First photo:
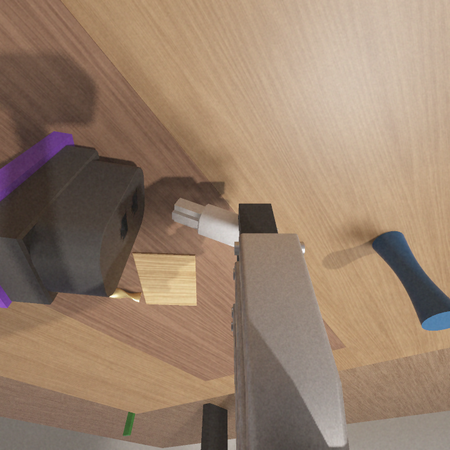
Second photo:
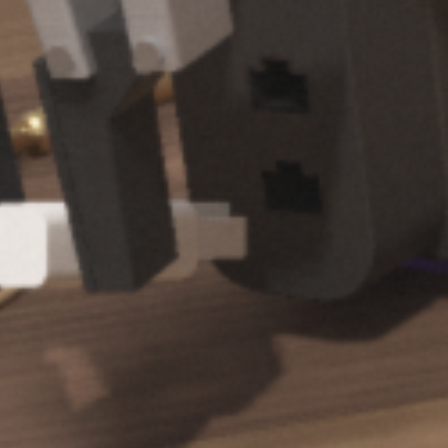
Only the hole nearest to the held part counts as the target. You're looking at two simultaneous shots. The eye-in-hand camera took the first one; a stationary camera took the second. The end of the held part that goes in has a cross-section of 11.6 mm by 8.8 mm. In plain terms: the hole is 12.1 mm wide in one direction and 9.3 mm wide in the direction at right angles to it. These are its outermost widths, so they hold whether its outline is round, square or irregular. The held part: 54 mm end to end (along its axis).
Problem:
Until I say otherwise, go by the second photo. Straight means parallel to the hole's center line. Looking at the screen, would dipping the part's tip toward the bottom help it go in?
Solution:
No
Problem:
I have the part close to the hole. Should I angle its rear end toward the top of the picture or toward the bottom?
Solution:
Bottom
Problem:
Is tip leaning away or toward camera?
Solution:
away
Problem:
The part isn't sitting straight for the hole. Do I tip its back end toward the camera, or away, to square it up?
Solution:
Away
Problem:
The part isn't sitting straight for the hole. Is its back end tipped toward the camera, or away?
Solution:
Toward
